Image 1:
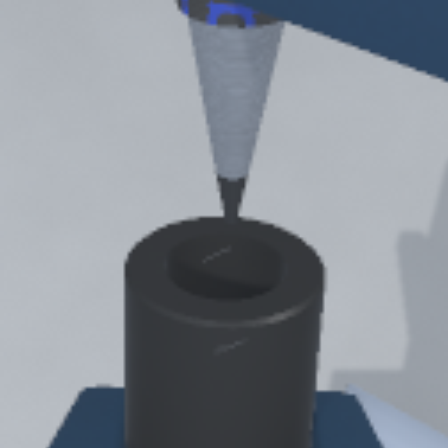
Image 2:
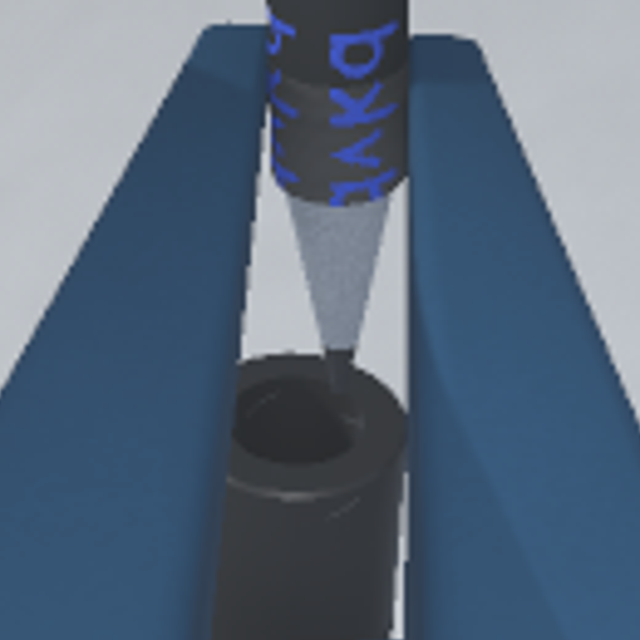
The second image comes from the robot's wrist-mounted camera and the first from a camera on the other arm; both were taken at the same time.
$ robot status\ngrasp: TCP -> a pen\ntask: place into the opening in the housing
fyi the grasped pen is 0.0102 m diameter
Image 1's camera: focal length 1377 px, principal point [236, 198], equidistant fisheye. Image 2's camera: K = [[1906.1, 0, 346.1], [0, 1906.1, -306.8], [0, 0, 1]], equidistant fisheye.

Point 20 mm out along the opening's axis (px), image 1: [233, 64]
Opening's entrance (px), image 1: [225, 265]
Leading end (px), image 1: [230, 221]

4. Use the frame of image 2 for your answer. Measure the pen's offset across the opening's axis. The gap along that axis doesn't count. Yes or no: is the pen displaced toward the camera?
No
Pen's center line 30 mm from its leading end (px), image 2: [338, 76]
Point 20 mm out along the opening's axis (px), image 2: [301, 222]
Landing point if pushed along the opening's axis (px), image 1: [229, 244]

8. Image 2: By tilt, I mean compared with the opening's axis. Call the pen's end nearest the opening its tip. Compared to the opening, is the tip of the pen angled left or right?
Right.
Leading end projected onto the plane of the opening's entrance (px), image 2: [338, 413]

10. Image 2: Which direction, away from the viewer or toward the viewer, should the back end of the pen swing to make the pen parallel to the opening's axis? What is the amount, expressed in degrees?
0 degrees
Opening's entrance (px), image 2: [295, 419]
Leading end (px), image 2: [339, 390]
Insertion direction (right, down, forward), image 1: [-0.04, 0.86, 0.50]
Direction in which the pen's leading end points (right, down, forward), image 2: [0.00, 0.94, 0.33]

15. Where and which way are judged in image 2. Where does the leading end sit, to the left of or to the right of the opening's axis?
Right

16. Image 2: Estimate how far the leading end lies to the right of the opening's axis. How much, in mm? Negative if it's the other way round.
4
